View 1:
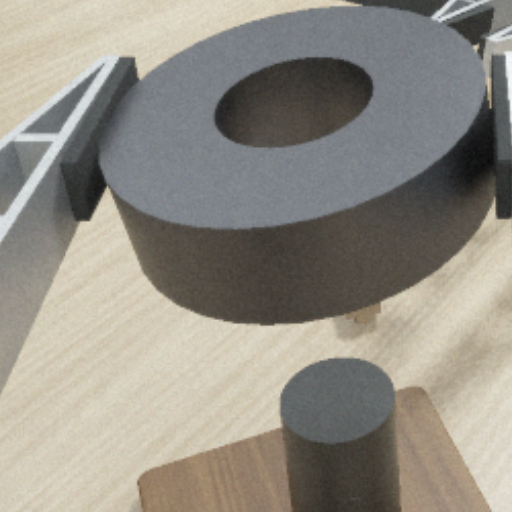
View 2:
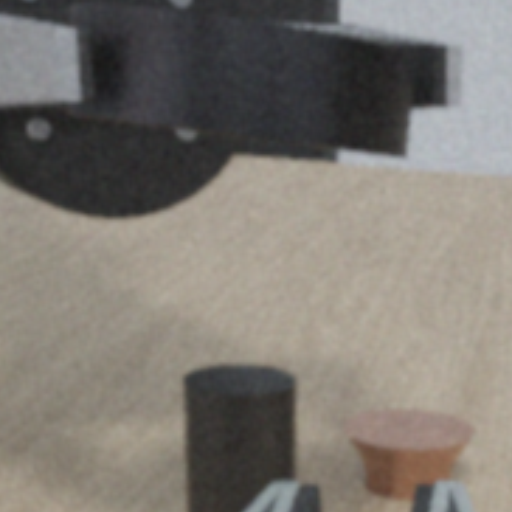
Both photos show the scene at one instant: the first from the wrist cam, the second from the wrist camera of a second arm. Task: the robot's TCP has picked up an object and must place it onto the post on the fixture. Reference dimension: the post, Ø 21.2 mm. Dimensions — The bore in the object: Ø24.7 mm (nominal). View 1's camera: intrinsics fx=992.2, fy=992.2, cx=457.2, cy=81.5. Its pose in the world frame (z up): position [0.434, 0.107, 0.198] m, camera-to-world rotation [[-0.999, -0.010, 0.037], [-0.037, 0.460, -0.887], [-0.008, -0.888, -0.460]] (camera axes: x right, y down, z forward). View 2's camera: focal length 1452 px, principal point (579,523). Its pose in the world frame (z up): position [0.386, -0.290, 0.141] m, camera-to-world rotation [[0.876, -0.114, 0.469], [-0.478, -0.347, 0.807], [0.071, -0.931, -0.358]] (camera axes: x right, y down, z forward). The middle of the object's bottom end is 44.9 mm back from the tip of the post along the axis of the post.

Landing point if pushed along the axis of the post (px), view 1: (335,394)
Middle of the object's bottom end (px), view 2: (241,137)
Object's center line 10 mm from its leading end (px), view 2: (245,79)
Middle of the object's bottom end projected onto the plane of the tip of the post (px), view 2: (244,379)

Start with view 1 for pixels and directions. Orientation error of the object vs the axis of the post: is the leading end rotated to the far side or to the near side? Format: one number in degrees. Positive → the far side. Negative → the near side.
4

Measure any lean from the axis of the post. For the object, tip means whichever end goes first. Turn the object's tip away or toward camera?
toward

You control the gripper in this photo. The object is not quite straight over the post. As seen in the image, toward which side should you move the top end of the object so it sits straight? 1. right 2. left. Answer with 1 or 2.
1

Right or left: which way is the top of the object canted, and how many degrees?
Left, 8 degrees
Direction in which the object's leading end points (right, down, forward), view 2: [-0.12, 0.97, 0.22]
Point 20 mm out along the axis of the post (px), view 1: (330,312)
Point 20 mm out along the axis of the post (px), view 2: (238,274)
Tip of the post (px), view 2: (240,378)
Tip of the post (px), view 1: (337,397)

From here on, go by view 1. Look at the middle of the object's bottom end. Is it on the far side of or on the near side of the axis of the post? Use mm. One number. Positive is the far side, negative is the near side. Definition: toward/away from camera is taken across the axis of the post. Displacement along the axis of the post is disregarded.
0.9
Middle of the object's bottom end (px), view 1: (317,190)
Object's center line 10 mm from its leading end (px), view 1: (304,141)
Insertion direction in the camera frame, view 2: [-0.07, 0.93, 0.36]
